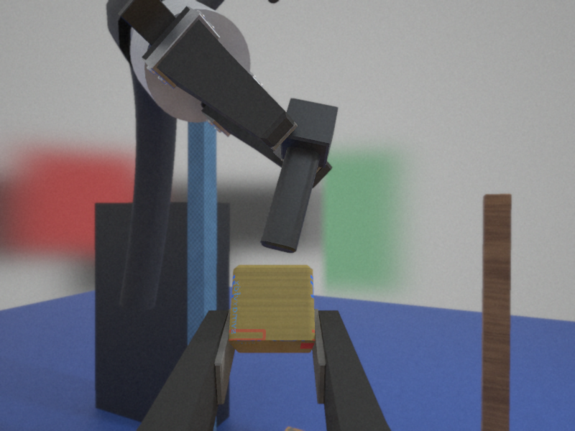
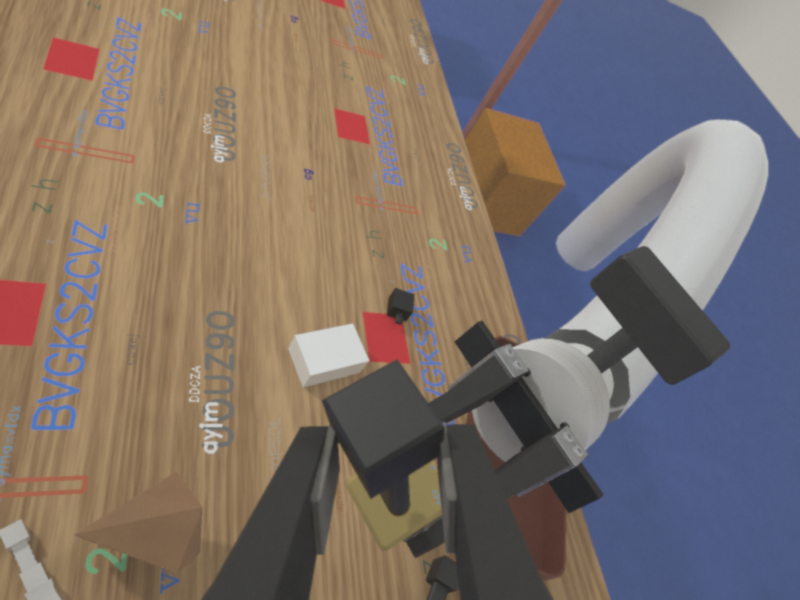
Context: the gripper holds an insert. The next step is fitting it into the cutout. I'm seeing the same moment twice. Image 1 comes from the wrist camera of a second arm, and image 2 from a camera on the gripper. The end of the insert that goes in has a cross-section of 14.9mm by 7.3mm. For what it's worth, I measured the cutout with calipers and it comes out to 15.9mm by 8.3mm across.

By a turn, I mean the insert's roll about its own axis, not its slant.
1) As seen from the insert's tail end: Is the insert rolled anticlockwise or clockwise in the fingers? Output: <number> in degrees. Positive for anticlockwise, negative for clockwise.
+31
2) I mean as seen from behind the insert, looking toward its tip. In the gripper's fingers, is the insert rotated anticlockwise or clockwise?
Anticlockwise
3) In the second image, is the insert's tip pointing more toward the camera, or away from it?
Away
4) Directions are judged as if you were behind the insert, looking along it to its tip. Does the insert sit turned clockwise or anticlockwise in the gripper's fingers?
Anticlockwise
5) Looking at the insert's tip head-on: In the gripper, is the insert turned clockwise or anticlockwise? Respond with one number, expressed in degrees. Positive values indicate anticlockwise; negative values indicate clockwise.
-31
